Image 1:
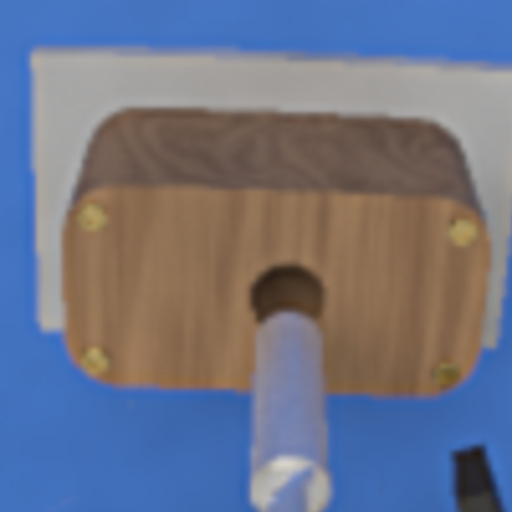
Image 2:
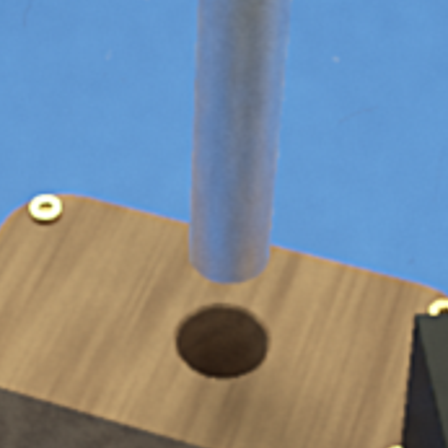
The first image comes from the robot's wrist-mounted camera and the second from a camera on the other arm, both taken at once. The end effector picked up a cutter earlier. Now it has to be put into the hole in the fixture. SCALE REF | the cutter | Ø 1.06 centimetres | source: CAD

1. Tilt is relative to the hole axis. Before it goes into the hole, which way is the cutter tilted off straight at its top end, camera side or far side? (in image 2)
Far side
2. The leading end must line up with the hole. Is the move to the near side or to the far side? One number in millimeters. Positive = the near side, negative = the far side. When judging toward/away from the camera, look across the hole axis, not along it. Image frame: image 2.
1
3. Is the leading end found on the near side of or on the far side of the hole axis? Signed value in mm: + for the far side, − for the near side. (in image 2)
1
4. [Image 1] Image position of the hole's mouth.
(287, 299)
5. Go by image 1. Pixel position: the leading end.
(288, 339)
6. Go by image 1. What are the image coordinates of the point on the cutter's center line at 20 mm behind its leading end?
(289, 396)
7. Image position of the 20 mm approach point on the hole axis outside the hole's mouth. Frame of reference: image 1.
(288, 355)
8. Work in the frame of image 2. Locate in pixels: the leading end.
(228, 260)
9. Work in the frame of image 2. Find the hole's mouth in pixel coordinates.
(222, 340)
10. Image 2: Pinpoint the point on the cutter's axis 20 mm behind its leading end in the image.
(235, 146)
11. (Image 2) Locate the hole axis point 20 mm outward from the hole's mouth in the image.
(227, 243)
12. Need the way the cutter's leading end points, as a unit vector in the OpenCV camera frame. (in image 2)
[-0.01, 0.70, 0.72]
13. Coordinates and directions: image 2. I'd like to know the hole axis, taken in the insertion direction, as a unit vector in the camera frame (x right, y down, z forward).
[0.00, 0.67, 0.75]
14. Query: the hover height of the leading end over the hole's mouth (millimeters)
16
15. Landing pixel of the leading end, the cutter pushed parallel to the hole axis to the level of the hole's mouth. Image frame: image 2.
(224, 336)
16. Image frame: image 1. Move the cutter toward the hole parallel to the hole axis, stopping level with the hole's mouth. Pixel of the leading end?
(288, 295)
